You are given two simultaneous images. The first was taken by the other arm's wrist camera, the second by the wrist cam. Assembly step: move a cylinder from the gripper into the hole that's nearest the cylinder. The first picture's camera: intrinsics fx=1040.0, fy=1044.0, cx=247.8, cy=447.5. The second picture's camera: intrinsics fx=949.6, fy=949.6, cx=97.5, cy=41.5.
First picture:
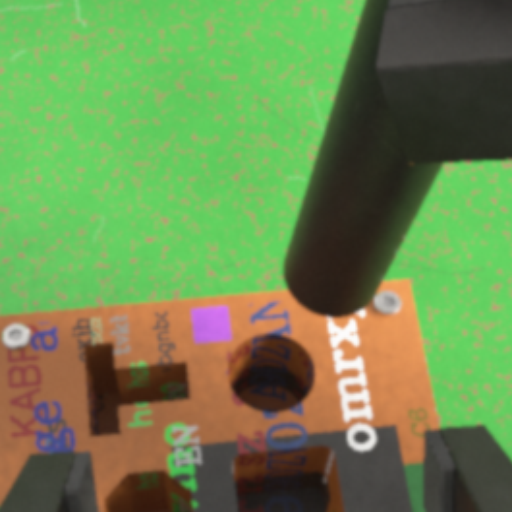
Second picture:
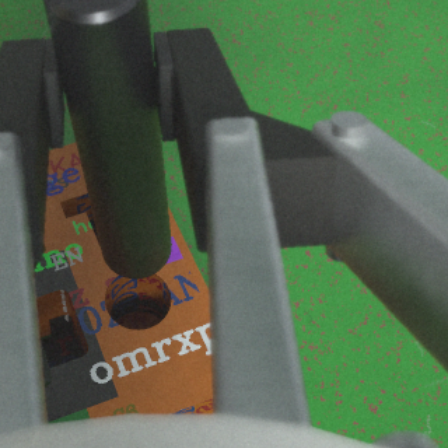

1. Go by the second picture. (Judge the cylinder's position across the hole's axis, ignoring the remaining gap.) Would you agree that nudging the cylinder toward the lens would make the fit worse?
Yes
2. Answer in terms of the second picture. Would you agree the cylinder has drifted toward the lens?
Yes
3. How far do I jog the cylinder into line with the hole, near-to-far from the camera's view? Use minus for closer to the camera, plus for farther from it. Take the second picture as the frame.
+8 mm
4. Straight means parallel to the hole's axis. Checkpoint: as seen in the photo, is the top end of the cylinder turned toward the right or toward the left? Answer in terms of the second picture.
left
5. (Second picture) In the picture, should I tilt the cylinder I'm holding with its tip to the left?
Yes
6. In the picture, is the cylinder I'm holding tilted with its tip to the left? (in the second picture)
No
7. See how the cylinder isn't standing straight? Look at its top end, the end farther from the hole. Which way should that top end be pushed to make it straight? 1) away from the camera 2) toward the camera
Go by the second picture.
1
